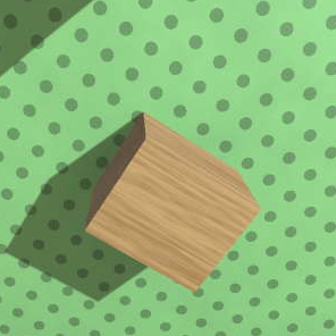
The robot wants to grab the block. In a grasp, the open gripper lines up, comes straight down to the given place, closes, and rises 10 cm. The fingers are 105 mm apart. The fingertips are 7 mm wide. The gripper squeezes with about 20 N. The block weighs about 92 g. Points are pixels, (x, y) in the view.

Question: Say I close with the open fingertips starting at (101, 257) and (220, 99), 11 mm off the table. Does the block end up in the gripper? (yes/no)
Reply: yes
